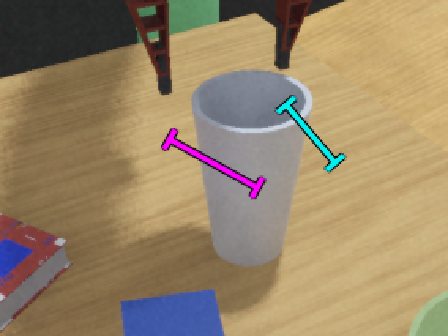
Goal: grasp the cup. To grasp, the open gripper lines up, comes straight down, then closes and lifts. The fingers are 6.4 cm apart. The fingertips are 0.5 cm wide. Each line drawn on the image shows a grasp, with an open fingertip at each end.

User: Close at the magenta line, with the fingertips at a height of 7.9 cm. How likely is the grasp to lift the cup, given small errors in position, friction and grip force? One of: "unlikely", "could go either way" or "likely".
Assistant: unlikely
